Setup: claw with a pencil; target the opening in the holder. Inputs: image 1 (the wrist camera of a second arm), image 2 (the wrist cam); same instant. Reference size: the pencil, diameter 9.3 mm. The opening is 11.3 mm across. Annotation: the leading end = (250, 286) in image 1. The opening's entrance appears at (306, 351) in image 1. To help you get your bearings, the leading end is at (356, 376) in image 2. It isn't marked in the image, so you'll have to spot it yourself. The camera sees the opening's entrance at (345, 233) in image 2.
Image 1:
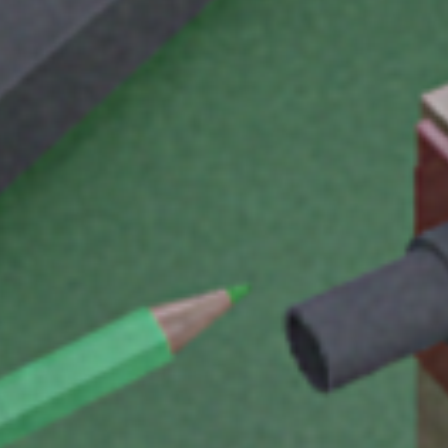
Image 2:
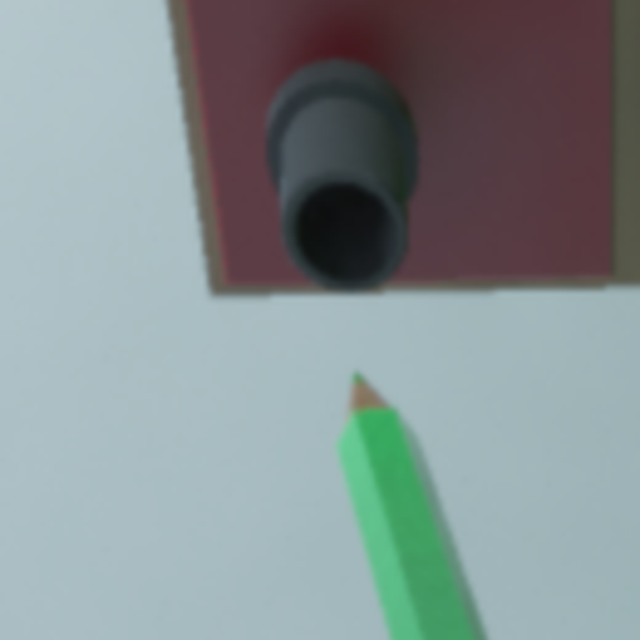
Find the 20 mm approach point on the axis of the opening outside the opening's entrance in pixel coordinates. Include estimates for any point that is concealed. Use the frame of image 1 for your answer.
(187, 405)
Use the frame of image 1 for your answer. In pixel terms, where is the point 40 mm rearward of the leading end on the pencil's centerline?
(17, 405)
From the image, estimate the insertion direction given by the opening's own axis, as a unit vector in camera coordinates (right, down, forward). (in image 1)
[0.86, -0.42, 0.29]
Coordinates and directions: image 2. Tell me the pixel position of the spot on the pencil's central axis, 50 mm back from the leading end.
(429, 608)
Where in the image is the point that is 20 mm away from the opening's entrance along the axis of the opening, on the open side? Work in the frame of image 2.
(347, 306)
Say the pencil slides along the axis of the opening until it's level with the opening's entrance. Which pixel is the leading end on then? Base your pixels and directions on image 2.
(356, 375)
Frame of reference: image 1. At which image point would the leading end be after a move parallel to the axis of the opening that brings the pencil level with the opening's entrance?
(251, 285)
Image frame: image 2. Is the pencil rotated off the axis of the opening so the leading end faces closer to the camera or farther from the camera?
Closer
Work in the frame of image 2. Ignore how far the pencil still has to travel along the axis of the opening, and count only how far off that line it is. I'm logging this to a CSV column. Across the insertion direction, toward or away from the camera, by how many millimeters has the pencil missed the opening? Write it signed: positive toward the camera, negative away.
-17
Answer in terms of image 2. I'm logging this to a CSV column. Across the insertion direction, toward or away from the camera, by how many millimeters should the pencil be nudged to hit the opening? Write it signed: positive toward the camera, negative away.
17
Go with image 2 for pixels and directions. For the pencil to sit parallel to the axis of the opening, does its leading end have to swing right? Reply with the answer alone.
Yes
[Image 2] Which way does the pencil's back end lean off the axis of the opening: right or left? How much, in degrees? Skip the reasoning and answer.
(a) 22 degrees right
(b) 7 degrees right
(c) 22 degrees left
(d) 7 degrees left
b
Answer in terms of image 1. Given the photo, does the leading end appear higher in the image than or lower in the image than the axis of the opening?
Higher
